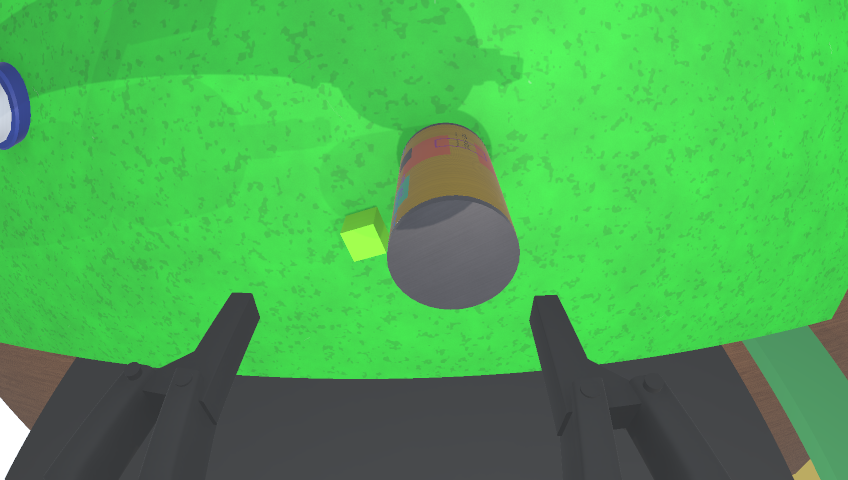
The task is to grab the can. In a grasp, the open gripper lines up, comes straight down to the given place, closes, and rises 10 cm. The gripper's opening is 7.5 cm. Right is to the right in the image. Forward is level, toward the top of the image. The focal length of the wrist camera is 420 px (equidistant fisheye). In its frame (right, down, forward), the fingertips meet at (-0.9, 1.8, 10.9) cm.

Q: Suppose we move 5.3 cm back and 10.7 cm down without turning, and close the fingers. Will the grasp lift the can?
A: No
